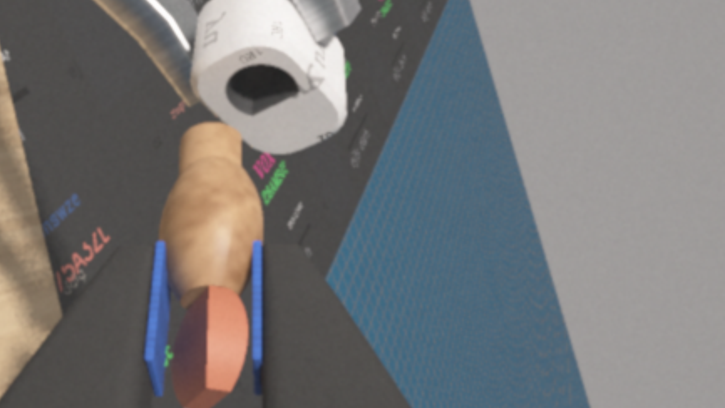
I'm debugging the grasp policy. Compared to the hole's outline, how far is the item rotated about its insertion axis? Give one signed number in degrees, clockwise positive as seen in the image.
-29°
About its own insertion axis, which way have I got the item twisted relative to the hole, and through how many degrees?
Counterclockwise, through 29 degrees.
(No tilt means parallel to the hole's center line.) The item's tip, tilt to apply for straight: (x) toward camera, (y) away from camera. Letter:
y
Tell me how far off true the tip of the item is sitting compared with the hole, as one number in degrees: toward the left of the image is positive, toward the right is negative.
3°
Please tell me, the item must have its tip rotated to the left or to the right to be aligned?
To the right.
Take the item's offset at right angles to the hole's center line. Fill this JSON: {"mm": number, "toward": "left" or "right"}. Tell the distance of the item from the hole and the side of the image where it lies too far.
{"mm": 8, "toward": "left"}
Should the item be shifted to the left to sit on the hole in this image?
No
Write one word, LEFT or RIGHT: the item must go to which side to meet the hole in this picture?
RIGHT
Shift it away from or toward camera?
Toward
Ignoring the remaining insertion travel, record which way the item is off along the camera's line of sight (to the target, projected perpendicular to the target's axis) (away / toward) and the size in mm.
Away, 7 mm
